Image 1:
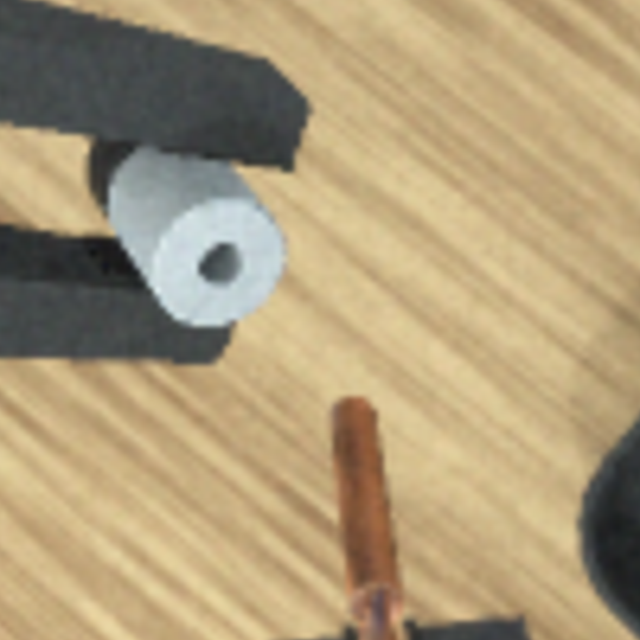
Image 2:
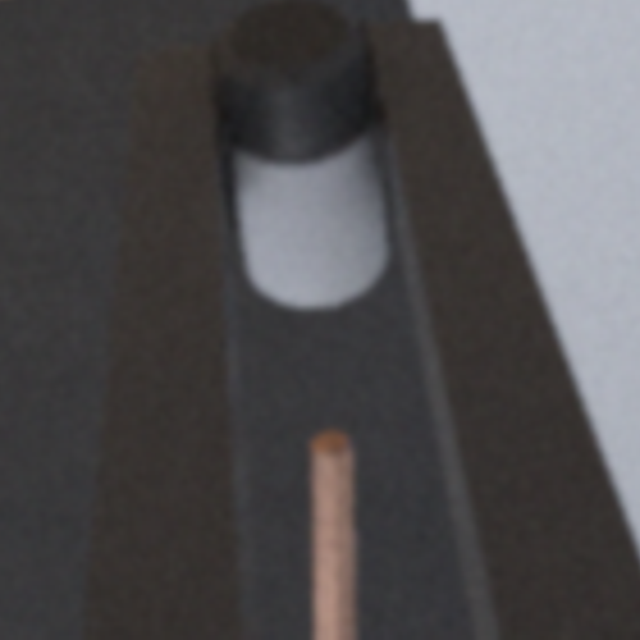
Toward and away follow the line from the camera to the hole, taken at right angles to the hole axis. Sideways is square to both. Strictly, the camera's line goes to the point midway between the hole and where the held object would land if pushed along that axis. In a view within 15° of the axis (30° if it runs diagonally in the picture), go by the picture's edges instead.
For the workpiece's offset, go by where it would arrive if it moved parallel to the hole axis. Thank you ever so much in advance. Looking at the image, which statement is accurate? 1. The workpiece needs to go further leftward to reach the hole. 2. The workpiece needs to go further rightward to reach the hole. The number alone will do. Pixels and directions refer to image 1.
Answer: 1
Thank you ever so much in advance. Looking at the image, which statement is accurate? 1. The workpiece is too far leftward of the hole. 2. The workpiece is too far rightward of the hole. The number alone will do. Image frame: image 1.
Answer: 2
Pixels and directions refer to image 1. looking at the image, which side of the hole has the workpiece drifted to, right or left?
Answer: right
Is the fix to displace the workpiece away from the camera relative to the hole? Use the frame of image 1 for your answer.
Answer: No
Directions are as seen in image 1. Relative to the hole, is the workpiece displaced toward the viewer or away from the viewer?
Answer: Away from the viewer
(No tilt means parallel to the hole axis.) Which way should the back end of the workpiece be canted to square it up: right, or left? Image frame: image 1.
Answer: It should be canted right.
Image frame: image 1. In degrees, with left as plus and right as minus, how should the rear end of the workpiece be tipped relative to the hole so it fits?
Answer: -15°
